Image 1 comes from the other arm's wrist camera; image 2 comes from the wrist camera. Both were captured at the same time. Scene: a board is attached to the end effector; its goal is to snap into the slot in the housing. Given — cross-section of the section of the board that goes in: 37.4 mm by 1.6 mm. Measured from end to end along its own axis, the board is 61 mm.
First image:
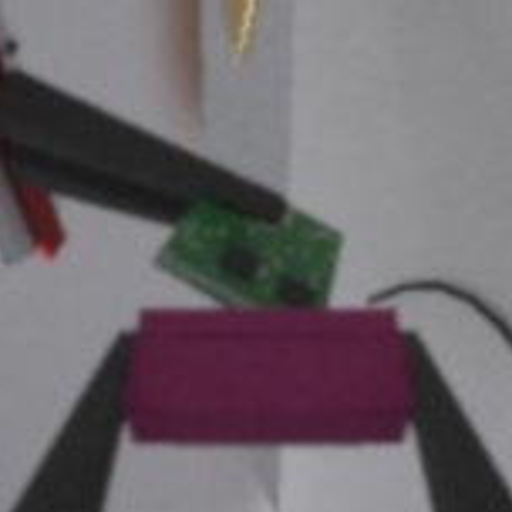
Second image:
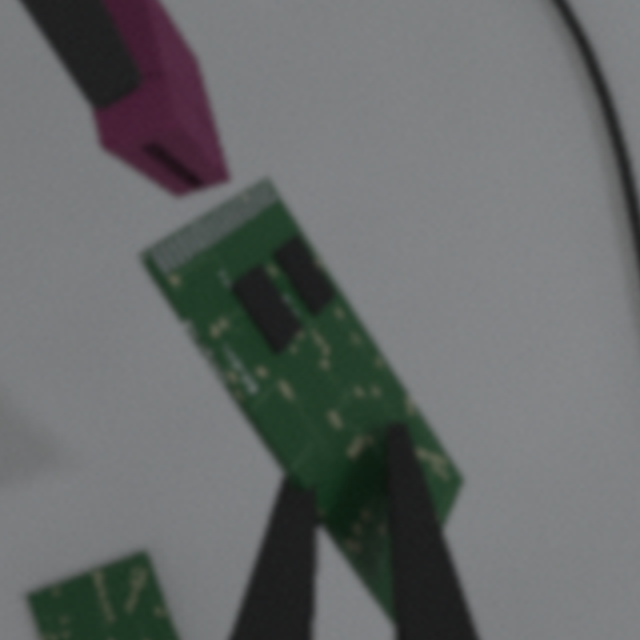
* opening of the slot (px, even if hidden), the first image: [268, 326]
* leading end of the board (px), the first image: [234, 308]
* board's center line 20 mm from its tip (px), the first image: [253, 265]
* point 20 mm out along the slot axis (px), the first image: [268, 256]
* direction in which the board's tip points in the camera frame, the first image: [-0.17, 0.30, -0.94]
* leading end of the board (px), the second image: [209, 211]
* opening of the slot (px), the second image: [176, 168]
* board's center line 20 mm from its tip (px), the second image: [286, 328]
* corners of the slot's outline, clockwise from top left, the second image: [137, 147], [156, 141], [206, 185], [192, 189]
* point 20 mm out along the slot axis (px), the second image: [212, 296]
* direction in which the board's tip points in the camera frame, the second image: [-0.54, -0.84, -0.07]
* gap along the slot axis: 8.8 mm
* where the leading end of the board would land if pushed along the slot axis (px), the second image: [193, 153]
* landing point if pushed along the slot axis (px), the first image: [233, 340]

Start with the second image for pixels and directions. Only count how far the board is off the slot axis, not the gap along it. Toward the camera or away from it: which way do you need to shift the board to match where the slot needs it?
Away

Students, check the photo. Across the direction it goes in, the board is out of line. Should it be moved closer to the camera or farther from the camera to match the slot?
Farther

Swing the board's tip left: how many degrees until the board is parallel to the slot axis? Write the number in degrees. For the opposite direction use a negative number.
-18

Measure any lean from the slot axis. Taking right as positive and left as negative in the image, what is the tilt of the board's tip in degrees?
-18°

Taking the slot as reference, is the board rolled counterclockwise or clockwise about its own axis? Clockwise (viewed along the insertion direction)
counterclockwise

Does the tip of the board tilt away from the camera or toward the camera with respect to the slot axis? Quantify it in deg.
8 degrees toward

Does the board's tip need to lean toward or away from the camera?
It needs to lean away from the camera.

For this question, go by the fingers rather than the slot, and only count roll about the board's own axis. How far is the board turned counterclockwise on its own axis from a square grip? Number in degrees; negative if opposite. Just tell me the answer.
23

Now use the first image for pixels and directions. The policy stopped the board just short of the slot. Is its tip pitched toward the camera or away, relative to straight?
Its tip is pitched toward the camera.

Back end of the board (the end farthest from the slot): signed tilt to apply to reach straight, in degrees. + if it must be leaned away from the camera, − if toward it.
-16°

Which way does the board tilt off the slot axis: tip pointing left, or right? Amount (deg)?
10 degrees left

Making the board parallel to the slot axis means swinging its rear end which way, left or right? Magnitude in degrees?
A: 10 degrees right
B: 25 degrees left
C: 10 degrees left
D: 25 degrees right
C
